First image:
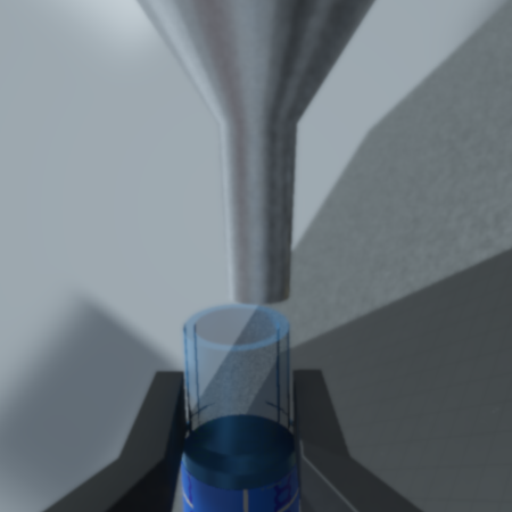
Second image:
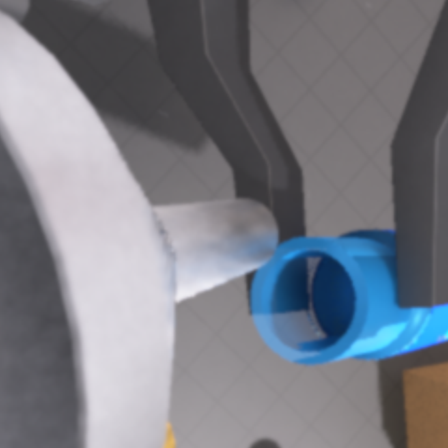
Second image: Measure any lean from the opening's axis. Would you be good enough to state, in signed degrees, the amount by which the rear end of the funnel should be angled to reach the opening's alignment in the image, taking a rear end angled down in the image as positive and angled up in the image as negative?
-8°

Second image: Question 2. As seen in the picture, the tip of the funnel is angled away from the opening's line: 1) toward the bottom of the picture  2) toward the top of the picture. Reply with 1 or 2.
2

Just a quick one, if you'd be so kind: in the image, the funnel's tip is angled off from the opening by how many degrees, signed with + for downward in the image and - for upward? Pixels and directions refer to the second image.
-8°

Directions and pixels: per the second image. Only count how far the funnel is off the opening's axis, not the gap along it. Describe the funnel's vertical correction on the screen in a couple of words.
Move it down

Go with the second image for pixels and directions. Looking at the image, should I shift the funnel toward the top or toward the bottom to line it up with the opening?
Shift it toward the bottom of the image.

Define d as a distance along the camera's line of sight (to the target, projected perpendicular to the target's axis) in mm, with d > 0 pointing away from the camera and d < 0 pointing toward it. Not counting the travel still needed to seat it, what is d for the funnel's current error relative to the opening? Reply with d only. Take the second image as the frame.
5.1
